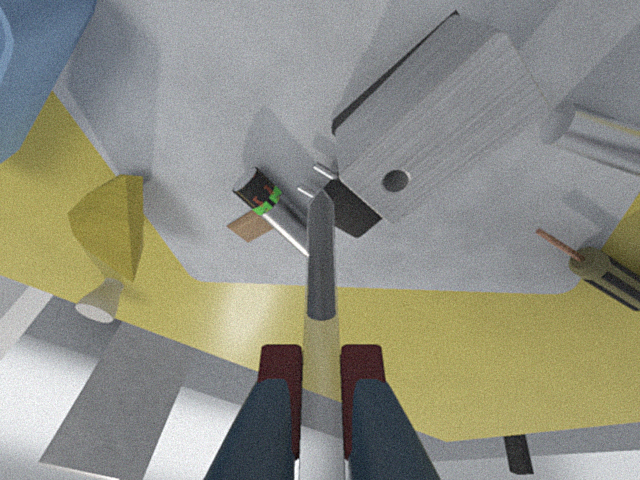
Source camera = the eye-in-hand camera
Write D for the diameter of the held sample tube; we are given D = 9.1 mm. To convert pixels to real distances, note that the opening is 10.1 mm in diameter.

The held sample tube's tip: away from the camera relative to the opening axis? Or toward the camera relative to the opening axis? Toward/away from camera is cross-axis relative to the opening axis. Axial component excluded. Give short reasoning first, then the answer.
Tip at [320, 191], opening at [396, 182]
Gap along the axis ≈ 9.4 mm
Pushed straight in, it lands at [320, 178]
Its miss has a component of 18.8 px toward the camera
Scale that way ≈ 2.24 px/mm
Offset = 18.8 / 2.24 = 8.4 mm
Answer: Toward

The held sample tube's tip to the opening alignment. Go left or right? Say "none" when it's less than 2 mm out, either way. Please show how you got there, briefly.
Tip at [320, 191], opening at [396, 182]
Gap along the axis ≈ 9.4 mm
Pushed straight in, it lands at [320, 178]
Its miss has a component of 73.3 px left
Scale that way ≈ 2.57 px/mm
Offset = 73.3 / 2.57 = 28.5 mm
Answer: Right

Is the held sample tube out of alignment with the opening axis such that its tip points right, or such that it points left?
Right

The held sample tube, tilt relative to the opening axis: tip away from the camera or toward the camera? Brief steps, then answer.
If it were straight, the held sample tube would be seen about 31° from end-on
It's seen about 39° from end-on
Its rear end leans 39 - 31 = 8° away from the camera, so its tip points toward the camera
Answer: Toward
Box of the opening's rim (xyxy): [383, 170, 409, 193]
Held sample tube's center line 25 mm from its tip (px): [321, 241]
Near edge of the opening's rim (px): [394, 171]
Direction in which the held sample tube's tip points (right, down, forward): [0.00, -0.74, 0.68]
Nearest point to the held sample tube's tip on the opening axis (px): [400, 194]
